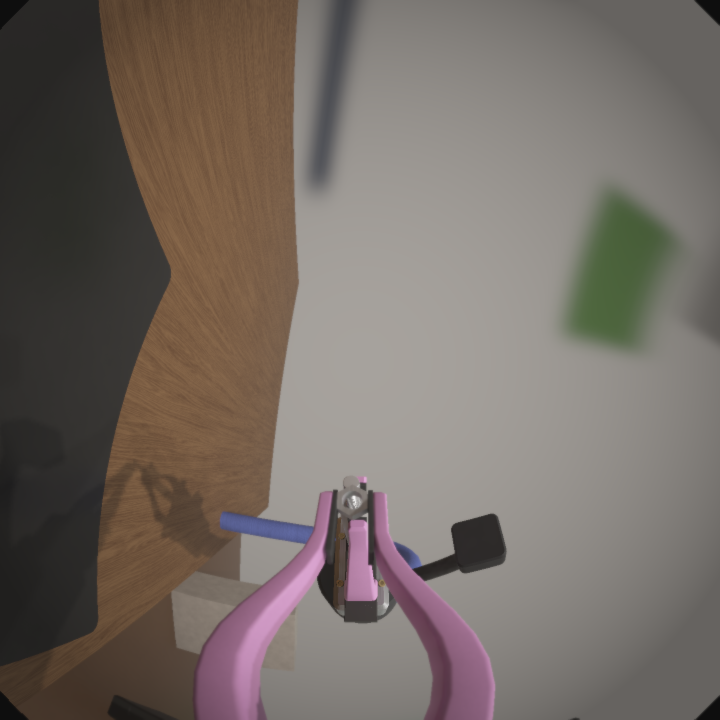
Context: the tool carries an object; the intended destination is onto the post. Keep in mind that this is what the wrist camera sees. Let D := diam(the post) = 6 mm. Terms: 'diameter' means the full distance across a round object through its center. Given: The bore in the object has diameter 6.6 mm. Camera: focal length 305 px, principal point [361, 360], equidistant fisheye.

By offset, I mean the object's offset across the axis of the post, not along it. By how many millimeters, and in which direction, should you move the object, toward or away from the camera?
9 mm away from the camera

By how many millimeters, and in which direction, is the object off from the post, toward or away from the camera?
9 mm toward the camera

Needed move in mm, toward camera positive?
-9 mm
